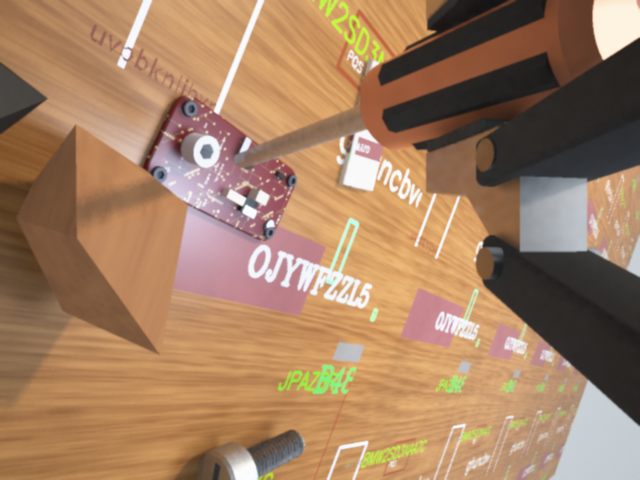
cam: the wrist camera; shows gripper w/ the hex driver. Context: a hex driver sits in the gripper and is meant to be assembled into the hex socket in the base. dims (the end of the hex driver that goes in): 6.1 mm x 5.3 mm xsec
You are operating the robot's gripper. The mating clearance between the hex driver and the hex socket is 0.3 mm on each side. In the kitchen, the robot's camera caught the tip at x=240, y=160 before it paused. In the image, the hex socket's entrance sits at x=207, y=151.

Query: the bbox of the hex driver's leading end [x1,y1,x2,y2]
[234, 152, 247, 168]

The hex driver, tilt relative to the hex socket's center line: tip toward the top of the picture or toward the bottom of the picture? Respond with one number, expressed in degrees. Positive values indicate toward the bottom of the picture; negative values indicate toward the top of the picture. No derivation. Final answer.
13

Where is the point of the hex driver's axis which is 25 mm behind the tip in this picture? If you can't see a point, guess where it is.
x=271, y=149

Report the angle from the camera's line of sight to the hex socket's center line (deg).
38

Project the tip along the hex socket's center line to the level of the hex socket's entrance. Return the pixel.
x=207, y=152

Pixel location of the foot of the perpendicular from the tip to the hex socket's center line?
x=240, y=160

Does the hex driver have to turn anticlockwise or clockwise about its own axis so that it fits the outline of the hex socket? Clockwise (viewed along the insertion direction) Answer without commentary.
clockwise

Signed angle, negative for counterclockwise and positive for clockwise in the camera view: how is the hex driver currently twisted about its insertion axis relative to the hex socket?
-21°

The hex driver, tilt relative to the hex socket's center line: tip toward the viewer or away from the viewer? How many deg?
21° away

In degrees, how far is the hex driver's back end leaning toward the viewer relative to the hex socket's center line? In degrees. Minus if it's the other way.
21
